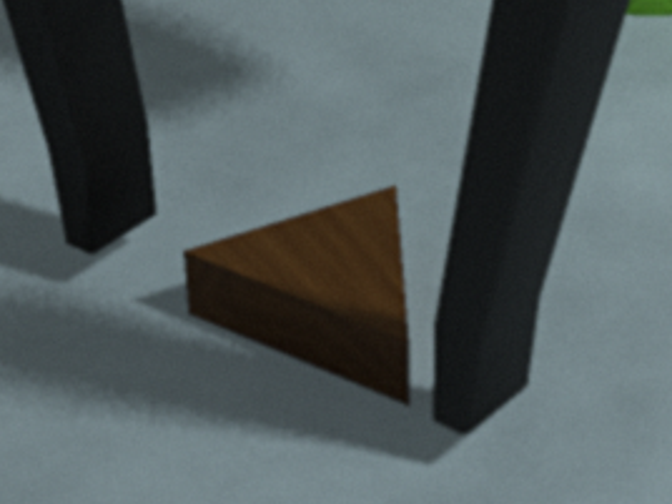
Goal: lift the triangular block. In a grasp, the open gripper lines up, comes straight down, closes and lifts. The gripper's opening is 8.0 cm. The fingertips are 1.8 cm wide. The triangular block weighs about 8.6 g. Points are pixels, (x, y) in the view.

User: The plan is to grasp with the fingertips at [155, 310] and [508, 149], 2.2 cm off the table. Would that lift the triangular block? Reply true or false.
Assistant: false
